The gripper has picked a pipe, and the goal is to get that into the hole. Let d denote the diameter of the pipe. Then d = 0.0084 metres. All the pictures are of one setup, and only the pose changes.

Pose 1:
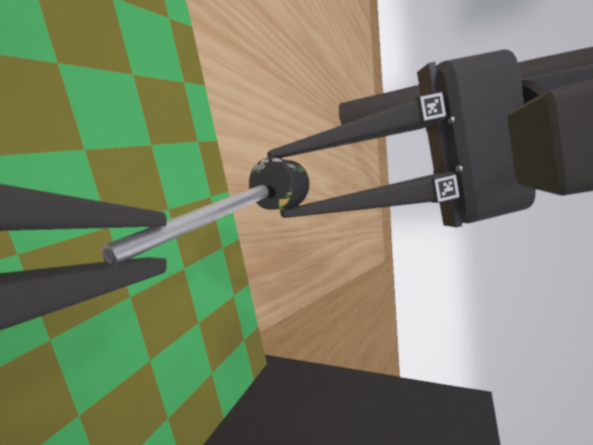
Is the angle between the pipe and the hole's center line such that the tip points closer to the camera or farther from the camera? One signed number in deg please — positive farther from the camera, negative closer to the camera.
+1

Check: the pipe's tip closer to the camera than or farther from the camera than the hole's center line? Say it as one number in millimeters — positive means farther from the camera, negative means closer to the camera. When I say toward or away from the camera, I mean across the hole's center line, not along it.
-2.2

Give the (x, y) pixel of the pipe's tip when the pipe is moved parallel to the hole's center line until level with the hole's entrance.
[272, 191]

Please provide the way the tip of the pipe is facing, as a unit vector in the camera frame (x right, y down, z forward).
[0.43, -0.30, 0.85]

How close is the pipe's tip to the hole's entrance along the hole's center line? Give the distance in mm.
11.5 mm

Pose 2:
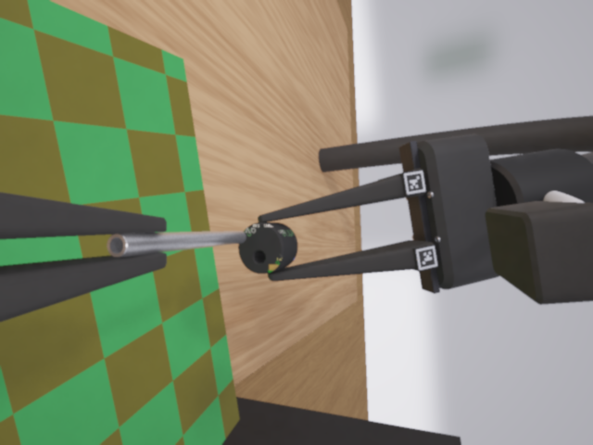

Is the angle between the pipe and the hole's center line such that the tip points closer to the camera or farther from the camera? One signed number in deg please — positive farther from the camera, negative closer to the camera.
+9

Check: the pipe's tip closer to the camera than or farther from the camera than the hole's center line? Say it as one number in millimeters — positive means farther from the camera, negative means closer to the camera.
+7.1

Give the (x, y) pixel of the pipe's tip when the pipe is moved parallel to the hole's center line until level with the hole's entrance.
[247, 236]

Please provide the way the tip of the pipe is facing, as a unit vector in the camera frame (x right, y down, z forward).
[0.24, 0.02, 0.97]

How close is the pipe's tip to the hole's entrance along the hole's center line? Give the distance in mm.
8.9 mm

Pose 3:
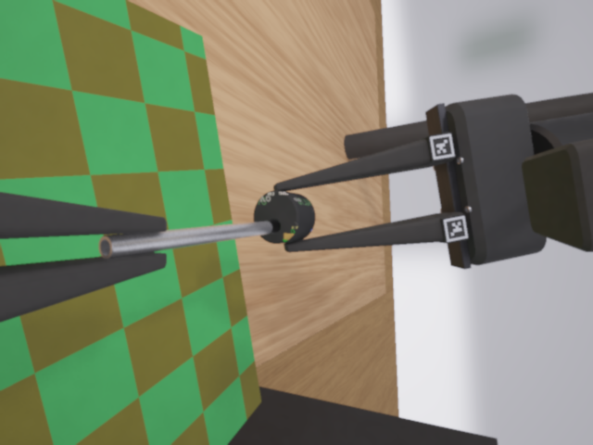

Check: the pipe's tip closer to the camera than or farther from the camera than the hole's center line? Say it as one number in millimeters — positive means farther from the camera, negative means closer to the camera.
+2.2

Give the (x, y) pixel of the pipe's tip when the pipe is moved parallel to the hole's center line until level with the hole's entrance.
[271, 227]

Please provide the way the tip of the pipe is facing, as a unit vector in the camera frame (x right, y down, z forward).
[0.46, -0.05, 0.89]

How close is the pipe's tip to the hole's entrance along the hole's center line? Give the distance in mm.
5.5 mm

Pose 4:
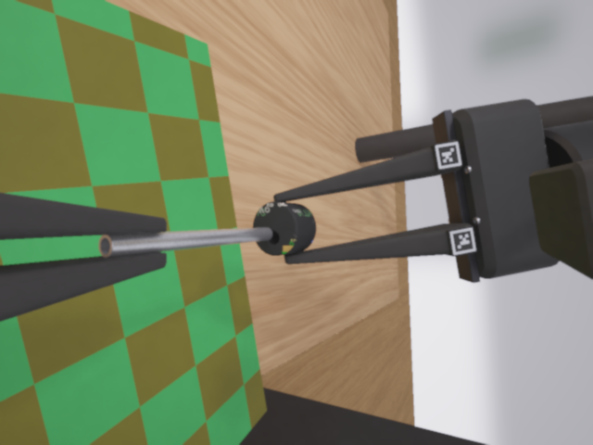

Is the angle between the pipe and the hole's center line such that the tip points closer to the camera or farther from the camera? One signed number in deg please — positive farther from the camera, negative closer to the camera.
+3

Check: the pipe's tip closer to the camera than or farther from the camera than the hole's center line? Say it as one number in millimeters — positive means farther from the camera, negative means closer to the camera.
+3.3

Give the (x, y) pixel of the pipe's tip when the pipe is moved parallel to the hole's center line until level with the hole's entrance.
[268, 233]

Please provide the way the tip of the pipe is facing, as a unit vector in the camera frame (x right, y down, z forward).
[0.46, -0.01, 0.89]

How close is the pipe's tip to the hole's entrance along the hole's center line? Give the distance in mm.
1.6 mm

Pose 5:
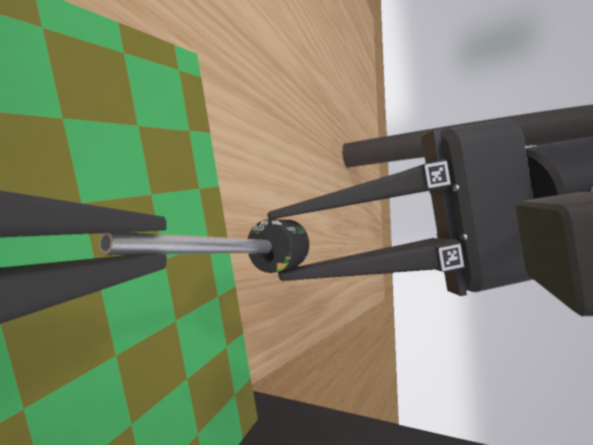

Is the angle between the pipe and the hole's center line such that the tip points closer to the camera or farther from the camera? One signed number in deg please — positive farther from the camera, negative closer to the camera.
+1

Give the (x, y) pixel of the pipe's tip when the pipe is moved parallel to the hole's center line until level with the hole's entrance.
[267, 246]

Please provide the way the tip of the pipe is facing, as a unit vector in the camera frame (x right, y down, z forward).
[0.45, 0.08, 0.89]

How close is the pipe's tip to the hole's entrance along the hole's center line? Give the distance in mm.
1.5 mm

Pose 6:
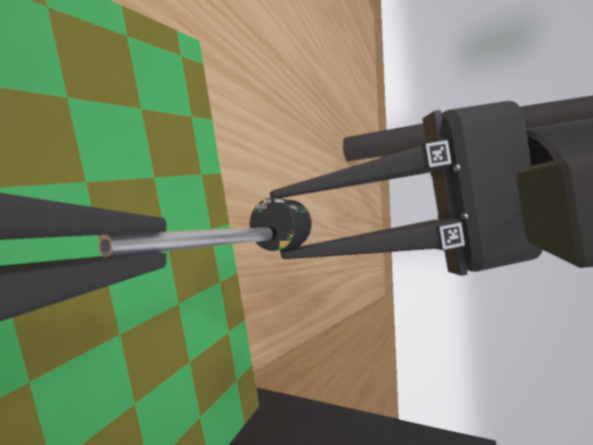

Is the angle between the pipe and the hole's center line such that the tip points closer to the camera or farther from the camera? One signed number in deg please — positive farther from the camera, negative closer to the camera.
0

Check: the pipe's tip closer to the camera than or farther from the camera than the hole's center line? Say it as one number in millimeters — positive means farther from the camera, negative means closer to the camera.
0.0

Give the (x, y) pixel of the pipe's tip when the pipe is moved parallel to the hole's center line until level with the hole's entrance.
[270, 233]

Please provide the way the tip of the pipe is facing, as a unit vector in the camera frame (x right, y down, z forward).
[0.46, -0.01, 0.89]

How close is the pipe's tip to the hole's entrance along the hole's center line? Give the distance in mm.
3.7 mm

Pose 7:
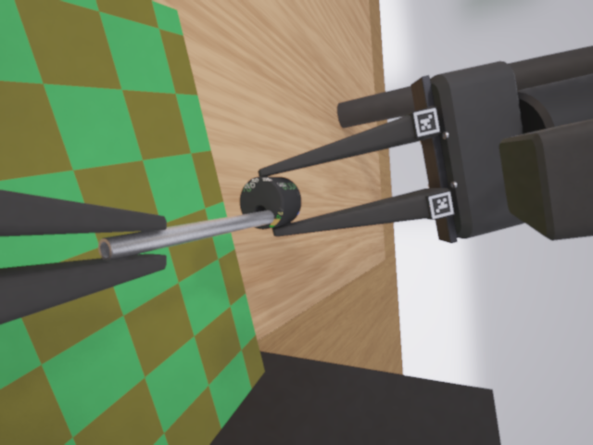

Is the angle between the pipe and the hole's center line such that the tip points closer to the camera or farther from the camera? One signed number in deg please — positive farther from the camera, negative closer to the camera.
-1

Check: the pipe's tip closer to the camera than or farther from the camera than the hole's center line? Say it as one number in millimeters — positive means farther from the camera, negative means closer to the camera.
-8.0

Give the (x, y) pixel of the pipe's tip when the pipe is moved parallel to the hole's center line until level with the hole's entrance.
[271, 216]

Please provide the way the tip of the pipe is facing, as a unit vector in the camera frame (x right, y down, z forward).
[0.47, -0.12, 0.87]

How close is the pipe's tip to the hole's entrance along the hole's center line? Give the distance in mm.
3.5 mm

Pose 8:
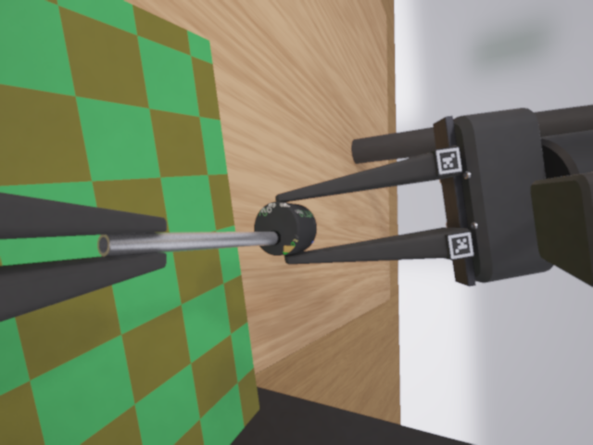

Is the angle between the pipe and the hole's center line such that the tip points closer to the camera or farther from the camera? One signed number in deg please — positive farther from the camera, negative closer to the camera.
-1

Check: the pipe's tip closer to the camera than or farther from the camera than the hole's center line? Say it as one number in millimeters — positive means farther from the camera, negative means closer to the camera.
0.0

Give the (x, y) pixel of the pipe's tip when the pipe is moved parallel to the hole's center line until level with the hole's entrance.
[274, 238]

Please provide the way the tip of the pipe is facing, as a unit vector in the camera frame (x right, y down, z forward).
[0.50, 0.02, 0.87]

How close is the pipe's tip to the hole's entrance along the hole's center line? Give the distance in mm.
2.8 mm
